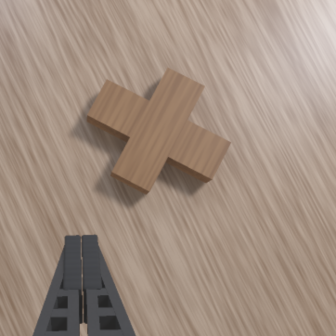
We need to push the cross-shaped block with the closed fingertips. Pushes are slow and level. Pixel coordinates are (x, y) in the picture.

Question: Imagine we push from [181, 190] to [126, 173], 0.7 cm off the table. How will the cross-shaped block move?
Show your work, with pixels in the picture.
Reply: In the picture, it goes mostly left.
The center of mass is at [156, 131].
The push's line passes below the center of mass.
Pushing left, below the center of mass, turns it clockwise.
Answer: It slides, and turns clockwise by about 30° (seen from above).
